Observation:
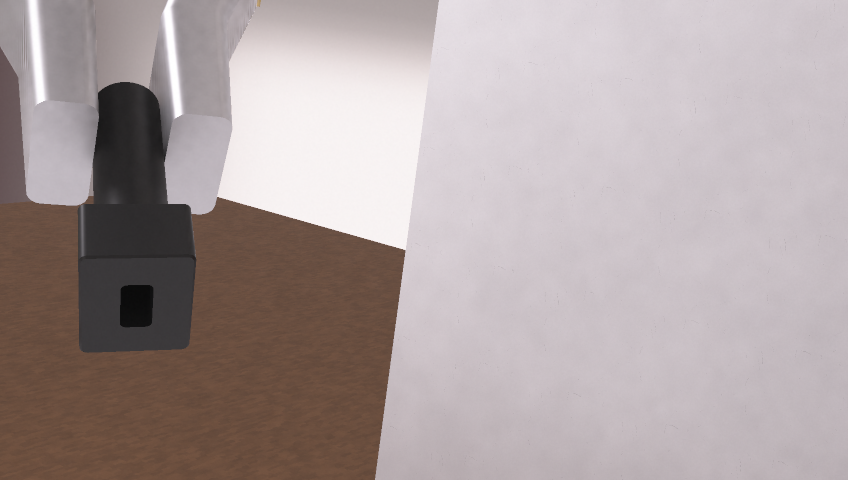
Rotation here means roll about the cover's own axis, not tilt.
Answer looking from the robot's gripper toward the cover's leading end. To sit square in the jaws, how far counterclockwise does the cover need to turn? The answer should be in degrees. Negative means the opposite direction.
6

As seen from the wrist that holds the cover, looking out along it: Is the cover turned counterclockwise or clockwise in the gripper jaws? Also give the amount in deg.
Clockwise, 6°

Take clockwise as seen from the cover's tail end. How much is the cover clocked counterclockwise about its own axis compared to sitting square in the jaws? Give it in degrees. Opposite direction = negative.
-6

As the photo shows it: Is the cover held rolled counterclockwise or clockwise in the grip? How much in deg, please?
Counterclockwise, 6°
